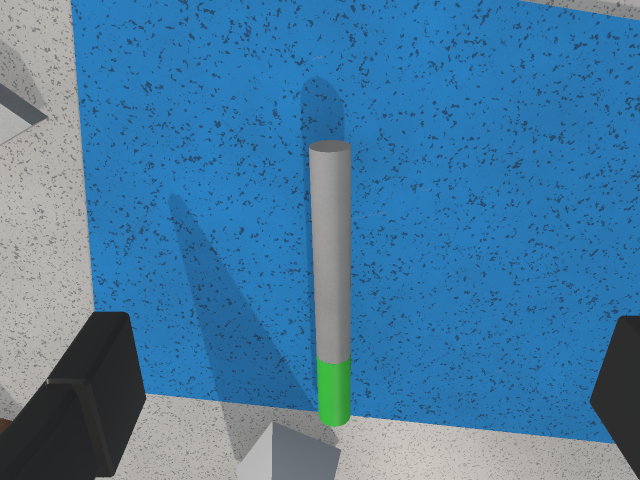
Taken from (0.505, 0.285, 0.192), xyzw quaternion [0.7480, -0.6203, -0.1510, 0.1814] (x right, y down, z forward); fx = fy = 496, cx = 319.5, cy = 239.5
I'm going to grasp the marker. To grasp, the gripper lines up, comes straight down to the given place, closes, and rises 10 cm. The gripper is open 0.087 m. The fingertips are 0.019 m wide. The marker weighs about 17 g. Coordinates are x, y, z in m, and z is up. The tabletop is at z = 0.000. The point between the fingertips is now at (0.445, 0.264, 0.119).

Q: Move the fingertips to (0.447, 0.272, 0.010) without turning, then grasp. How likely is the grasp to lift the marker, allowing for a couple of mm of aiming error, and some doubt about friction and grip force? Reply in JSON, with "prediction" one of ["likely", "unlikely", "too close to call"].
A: {"prediction": "too close to call"}

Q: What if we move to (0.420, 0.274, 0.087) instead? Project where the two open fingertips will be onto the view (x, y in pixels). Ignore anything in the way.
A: (136, 344) and (463, 346)
